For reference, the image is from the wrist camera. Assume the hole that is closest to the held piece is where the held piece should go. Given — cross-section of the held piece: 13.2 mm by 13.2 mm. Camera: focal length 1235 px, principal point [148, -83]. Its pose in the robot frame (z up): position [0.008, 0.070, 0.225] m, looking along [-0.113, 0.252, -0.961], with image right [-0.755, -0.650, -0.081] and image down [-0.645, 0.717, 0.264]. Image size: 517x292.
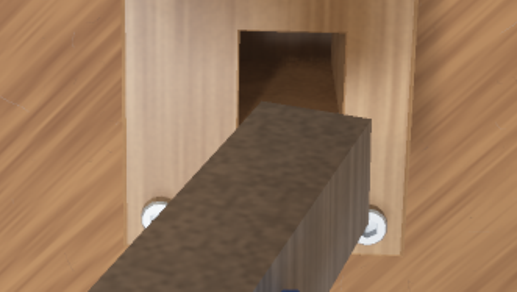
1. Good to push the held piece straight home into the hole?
No. Swing the held piece's rear end 20.5° to the right, pivoting on its tip. Shift the held piece 2.0 mm to the left. Then push it straight in.
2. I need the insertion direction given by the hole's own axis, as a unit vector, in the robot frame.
[0.00, 0.00, -1.00]
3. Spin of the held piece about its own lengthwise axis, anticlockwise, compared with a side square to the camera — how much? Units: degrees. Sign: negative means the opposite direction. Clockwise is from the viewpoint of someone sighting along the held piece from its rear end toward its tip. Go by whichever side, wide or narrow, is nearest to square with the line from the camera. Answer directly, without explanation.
+31.1
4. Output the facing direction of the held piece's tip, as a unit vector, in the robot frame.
[-0.26, -0.24, -0.94]
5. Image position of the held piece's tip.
[315, 161]
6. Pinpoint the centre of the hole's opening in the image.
[291, 81]
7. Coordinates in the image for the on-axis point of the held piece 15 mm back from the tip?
[271, 221]
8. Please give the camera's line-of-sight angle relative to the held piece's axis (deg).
31.4
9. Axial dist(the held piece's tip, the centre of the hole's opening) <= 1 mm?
No
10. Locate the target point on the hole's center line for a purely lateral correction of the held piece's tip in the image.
[297, 162]
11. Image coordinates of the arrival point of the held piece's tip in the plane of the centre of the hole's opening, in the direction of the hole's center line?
[306, 81]
